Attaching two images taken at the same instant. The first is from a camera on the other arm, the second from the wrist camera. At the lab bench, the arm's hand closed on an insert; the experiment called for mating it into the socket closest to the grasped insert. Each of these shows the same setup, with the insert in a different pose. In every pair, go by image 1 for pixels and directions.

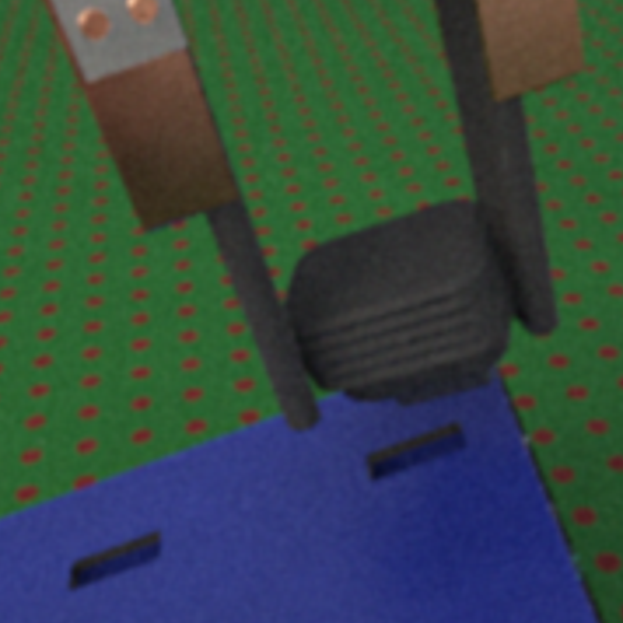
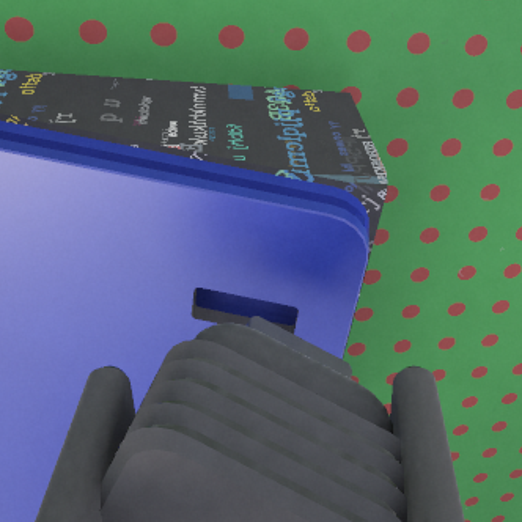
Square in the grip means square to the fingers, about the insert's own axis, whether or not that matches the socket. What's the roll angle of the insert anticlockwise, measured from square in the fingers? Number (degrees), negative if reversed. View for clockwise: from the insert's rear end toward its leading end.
-24.8
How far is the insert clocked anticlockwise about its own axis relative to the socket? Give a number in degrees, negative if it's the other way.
-15.2

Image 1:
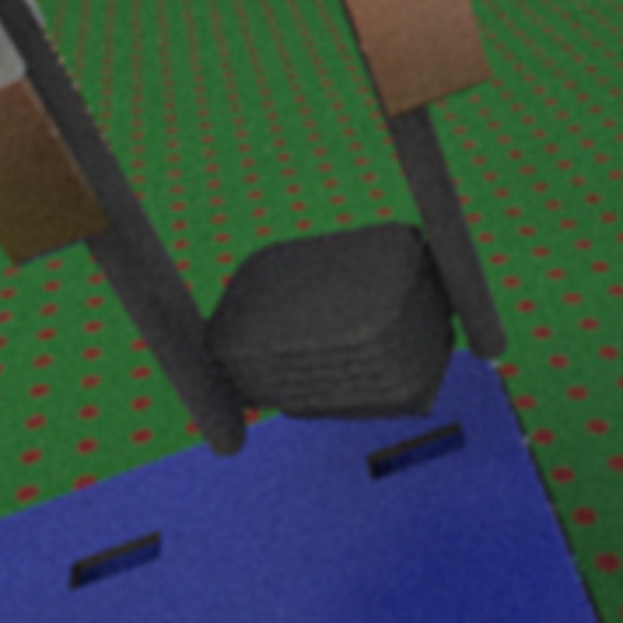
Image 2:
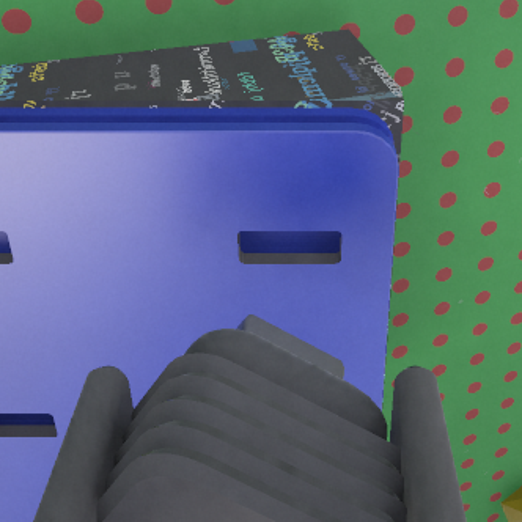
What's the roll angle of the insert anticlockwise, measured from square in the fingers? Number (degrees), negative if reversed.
-29.9
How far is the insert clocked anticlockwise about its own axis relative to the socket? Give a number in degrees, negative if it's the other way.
-30.2
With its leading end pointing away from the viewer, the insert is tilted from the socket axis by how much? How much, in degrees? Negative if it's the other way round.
+2.2

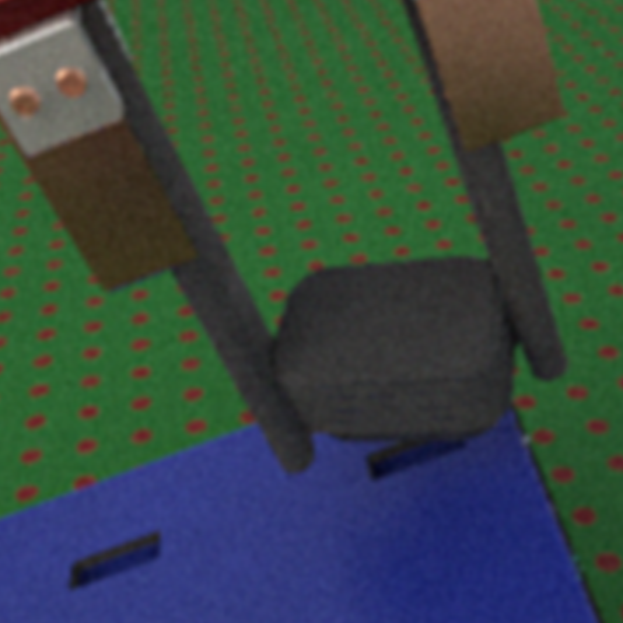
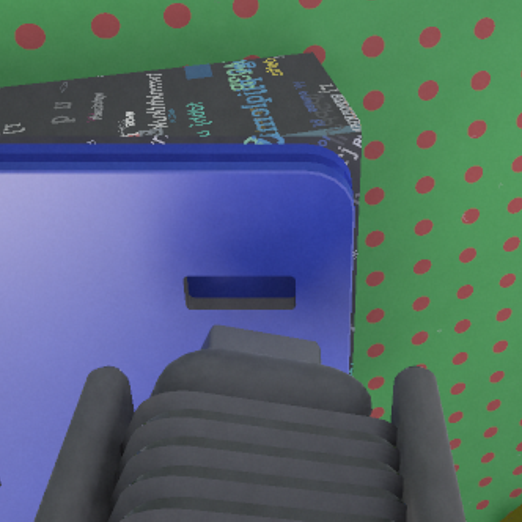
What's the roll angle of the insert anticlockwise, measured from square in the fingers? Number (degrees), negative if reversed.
-20.7
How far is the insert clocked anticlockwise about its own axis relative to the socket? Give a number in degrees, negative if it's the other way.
-20.5
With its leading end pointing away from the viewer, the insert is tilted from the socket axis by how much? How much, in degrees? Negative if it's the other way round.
+10.0

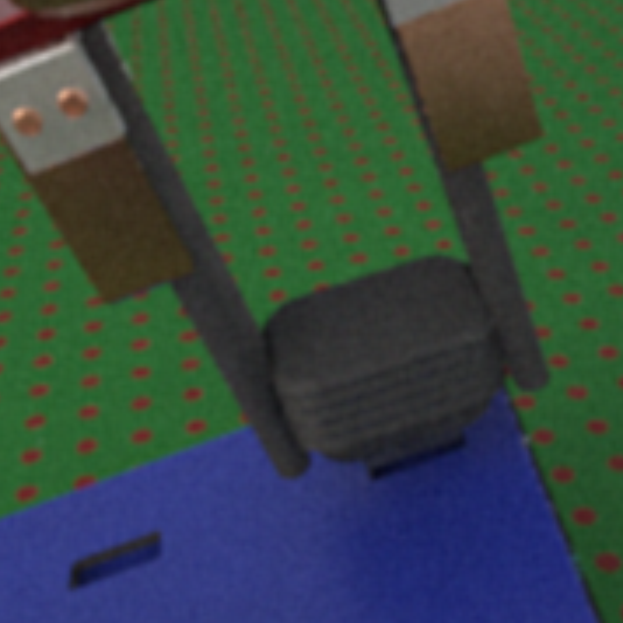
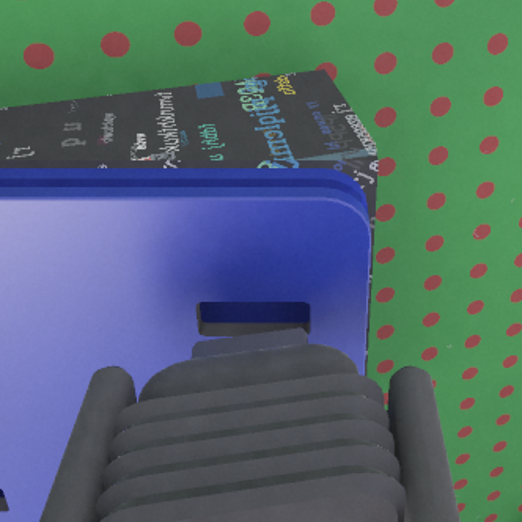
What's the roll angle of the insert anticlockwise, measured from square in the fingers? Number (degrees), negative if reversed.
+3.5
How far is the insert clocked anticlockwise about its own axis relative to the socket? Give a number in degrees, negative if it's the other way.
+3.6
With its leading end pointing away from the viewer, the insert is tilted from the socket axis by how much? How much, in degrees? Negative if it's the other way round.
+2.9
